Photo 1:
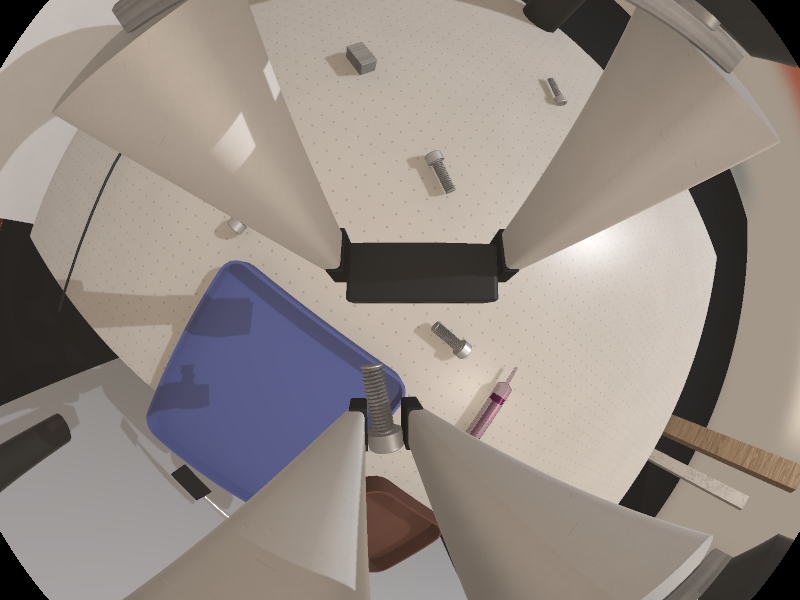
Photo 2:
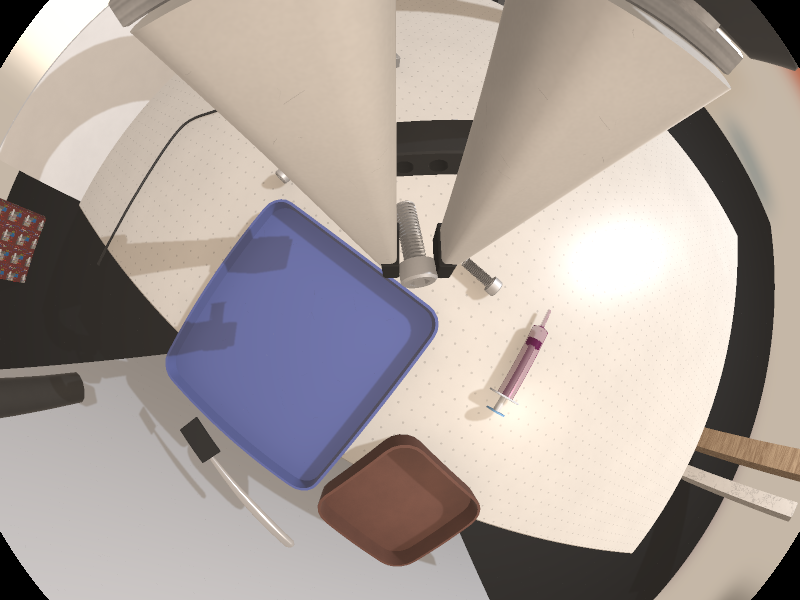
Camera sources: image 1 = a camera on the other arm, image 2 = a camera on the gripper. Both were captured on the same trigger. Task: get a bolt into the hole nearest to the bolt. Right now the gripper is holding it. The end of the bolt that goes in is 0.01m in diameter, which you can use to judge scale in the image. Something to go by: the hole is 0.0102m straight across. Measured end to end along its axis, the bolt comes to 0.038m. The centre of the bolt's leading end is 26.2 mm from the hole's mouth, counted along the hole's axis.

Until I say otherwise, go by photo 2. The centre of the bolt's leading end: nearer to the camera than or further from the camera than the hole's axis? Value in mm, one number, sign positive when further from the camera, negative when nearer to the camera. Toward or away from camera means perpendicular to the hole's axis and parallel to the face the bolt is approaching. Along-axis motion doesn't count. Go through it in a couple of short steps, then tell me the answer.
Photo 2: leading end at [404, 206], hole at [404, 167]
Photo 1: leading end at [371, 365], hole at [371, 302]
Let g be the gap along the axis, d the offset away from photo 2's camera, and s the offset to the right in photo 2
s ≈ 0.0 mm
In photo 2 it looks 18.1 mm out along the axis: 0.79 g + 0.62 d = 18.1
In photo 1 it looks 26.0 mm out along the axis: 1.0 g + 0.05 d = 26.0
Solving: g = 26.2 mm, d = -4.2 mm
=> -4.2
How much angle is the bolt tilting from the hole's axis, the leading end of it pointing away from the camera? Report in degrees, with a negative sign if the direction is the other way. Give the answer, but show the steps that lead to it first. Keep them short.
If it were straight, the bolt would be seen about 60° from end-on
It's seen about 57° from end-on
Its back end leans 60 - 57 = 3° nearer to the camera, so its leading end points further from the camera
=> 3
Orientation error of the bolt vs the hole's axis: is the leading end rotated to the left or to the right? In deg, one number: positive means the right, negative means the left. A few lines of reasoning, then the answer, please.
Leading end at [404, 206]
30 mm back along its center line: [416, 265]
If it were straight, that would be at [404, 268]
The difference has a component of 11.6 px to the right
At about 2.38 px/mm, that's 11.6 / 2.38 = 4.9 mm
Its back end leans asin(4.9 / 30) = 9° that way, so its leading end points to the left
=> -9
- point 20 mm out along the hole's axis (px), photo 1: [371, 349]
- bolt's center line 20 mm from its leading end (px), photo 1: [379, 410]
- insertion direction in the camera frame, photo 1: [0.00, -1.00, 0.06]
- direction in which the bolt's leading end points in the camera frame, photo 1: [-0.17, -0.98, 0.09]
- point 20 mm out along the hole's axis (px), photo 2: [404, 199]
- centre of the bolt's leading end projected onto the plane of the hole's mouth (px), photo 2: [404, 162]
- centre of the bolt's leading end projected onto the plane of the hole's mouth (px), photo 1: [371, 302]
